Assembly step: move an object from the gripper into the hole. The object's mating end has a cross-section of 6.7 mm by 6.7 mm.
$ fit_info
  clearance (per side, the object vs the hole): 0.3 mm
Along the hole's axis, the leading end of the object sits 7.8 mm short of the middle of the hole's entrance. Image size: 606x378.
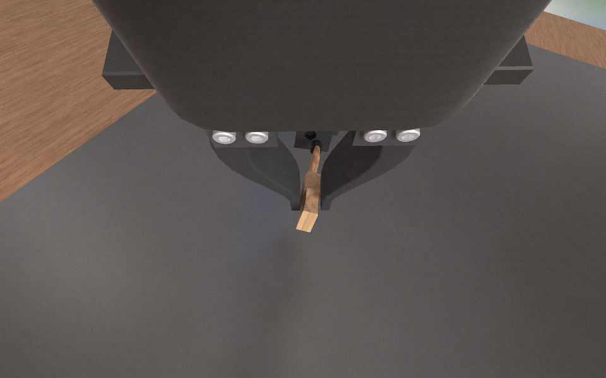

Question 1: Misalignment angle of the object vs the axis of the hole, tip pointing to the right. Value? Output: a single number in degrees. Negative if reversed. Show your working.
Tip at [316, 143]
50 mm back along its center line: [309, 199]
If it were straight, that would be at [319, 201]
The difference has a component of 10.1 px to the left
At about 1.85 px/mm, that's 10.1 / 1.85 = 5.5 mm
Its rear end leans asin(5.5 / 50) = 6° that way, so its tip points to the right
Answer: 6

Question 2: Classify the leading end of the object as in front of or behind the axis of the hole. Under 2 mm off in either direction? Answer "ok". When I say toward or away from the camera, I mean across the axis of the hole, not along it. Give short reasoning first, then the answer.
Tip at [316, 143], hole at [310, 135]
Gap along the axis ≈ 7.8 mm
Pushed straight in, it lands at [316, 136]
Its miss has a component of 1.2 px away from the viewer
Scale that way ≈ 1.21 px/mm
Offset = 1.2 / 1.21 = 1.0 mm
Answer: ok
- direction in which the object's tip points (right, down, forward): [0.11, -0.70, 0.71]
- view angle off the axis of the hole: 37°
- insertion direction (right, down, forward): [0.00, -0.72, 0.69]
